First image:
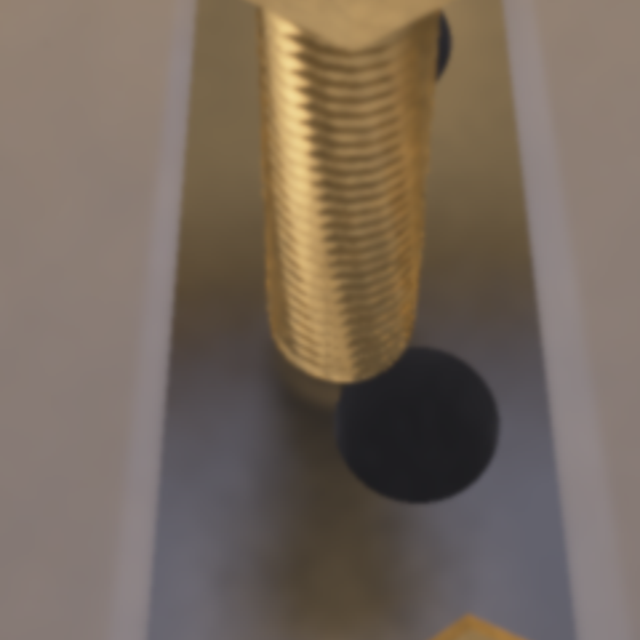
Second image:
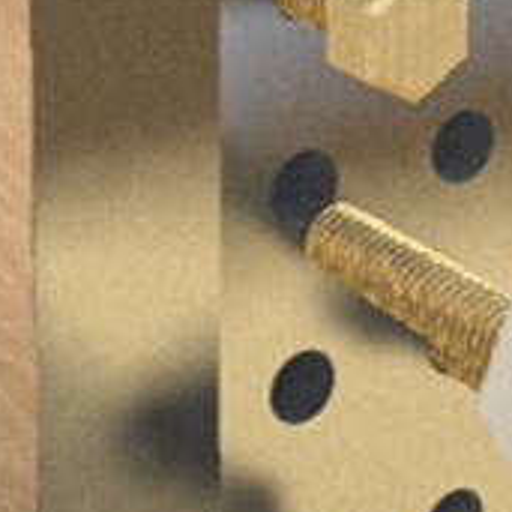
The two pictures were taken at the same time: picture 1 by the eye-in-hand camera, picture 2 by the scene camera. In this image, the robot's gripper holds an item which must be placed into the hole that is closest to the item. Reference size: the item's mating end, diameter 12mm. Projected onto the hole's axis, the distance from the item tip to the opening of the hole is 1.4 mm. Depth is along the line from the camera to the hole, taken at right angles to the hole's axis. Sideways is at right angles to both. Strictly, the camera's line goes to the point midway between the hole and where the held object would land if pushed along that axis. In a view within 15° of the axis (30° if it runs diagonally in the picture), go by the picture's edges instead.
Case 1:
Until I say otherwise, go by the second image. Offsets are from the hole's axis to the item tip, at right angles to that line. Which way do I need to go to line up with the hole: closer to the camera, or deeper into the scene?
Closer to the camera.
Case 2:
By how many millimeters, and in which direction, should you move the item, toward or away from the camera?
9.5 mm toward the camera
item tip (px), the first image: [342, 315]
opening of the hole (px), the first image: [416, 423]
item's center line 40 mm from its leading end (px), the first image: [346, 74]
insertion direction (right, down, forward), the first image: [0.00, 0.54, 0.84]
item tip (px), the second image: [335, 236]
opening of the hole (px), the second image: [304, 188]
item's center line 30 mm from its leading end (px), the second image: [452, 308]
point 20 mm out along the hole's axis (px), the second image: [380, 233]
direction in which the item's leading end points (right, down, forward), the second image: [-0.51, -0.21, 0.83]
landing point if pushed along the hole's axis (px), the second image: [330, 233]
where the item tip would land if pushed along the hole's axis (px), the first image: [342, 322]
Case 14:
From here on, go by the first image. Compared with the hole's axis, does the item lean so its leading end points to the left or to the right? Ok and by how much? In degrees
0.0°
